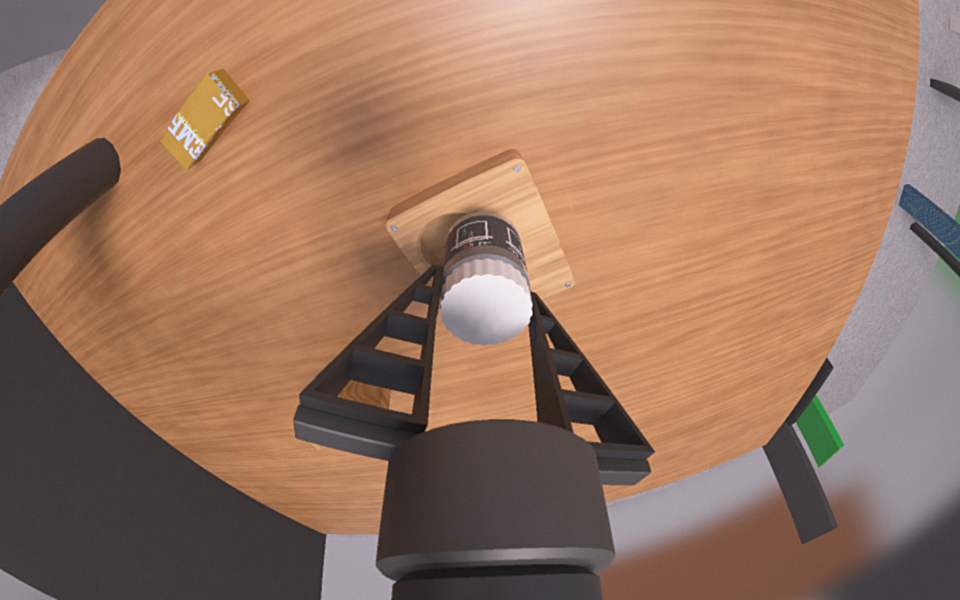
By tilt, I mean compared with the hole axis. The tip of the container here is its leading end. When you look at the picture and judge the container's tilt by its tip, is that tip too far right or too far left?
The tip is too far right.

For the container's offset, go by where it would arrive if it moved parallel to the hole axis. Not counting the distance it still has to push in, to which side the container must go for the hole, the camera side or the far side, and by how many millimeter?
To the far side, 9 mm.

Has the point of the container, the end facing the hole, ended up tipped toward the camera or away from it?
Away from it

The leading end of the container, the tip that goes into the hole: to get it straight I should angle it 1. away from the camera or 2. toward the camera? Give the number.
2

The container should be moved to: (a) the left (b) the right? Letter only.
a
